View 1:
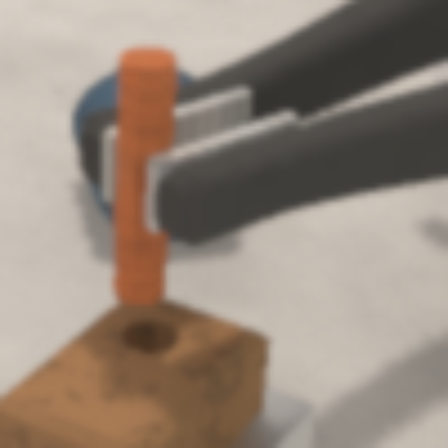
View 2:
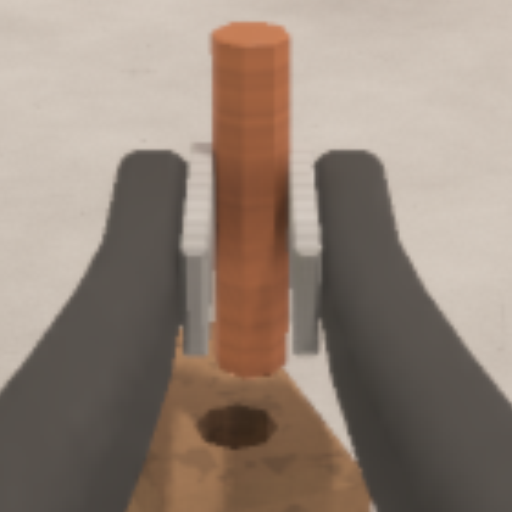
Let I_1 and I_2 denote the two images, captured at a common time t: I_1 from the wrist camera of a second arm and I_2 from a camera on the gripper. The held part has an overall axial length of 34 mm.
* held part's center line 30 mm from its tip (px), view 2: (250, 71)
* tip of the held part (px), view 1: (138, 292)
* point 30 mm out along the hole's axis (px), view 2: (235, 144)
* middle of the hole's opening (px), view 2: (236, 426)
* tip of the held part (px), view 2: (250, 361)
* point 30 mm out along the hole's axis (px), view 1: (160, 135)
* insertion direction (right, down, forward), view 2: [0.00, 0.91, 0.41]
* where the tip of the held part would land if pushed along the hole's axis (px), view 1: (137, 334)
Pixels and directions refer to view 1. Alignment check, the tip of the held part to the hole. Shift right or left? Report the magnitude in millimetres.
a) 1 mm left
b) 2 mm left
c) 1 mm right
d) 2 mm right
d
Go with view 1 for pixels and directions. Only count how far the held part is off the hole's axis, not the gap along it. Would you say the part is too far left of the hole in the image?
Yes
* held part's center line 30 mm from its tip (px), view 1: (147, 84)
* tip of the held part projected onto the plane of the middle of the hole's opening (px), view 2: (250, 419)
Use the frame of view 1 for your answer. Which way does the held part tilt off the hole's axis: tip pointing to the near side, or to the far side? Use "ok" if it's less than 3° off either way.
ok
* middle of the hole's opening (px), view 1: (151, 336)
